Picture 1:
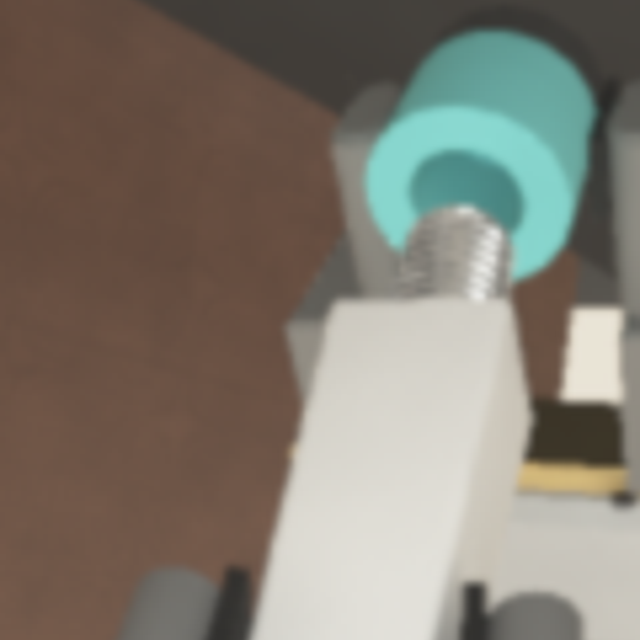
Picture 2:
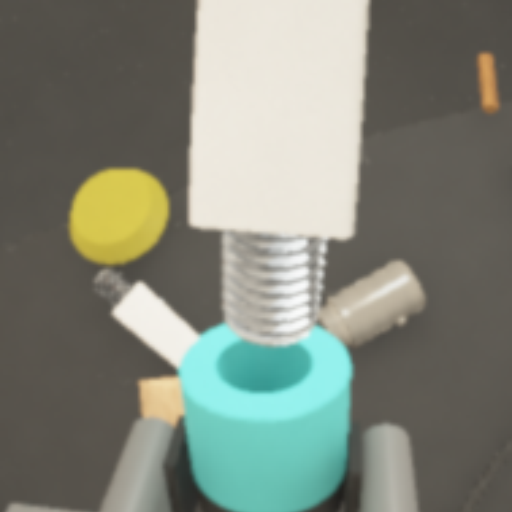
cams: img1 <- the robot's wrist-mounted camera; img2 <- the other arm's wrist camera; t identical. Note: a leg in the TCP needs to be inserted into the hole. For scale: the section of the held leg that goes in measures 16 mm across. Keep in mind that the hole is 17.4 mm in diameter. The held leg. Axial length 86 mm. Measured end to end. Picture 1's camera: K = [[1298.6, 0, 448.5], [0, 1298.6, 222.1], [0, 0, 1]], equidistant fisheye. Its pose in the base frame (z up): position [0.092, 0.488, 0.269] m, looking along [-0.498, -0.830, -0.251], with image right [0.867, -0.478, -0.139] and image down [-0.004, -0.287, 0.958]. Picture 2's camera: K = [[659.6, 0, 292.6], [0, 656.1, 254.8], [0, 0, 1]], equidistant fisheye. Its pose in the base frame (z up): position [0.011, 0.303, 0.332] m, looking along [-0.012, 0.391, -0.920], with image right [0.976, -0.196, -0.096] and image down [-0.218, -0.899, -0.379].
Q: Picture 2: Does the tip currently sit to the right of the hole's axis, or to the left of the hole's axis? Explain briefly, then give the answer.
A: Tip at (270, 317), hole at (264, 362)
Gap along the axis ≈ 10.5 mm
Pushed straight in, it lands at (272, 367)
Its miss has a component of 7.9 px right
Scale that way ≈ 5.66 px/mm
Offset = 7.9 / 5.66 = 1.4 mm
Answer: Right
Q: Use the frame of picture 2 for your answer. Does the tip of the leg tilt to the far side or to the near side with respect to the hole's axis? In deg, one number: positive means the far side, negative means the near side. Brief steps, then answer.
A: If it were straight, the leg would be seen about 57° from end-on
It's seen about 52° from end-on
Its rear end leans 57 - 52 = 5° to the near side, so its tip points to the far side
Answer: 5
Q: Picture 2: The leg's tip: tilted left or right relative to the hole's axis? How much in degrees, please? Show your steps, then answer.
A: Tip at (270, 317)
50 mm back along its center line: (286, 17)
If it were straight, that would be at (260, 11)
The difference has a component of 24.8 px right
At about 7.42 px/mm, that's 24.8 / 7.42 = 3.3 mm
Its rear end leans asin(3.3 / 50) = 4° that way, so its tip points left
Answer: Left, 4°
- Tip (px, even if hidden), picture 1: (460, 248)
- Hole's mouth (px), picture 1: (466, 200)
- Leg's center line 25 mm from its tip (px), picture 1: (430, 376)
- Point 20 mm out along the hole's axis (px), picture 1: (431, 281)
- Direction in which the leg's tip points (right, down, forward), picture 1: [0.15, -0.62, 0.77]
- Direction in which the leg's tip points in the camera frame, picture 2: [-0.06, 0.84, 0.54]
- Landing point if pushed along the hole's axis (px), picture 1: (477, 207)
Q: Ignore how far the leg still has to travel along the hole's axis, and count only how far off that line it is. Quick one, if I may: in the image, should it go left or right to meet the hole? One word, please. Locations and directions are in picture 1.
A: left
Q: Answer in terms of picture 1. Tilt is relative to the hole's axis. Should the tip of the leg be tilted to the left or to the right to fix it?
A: The tip should be tilted to the right.
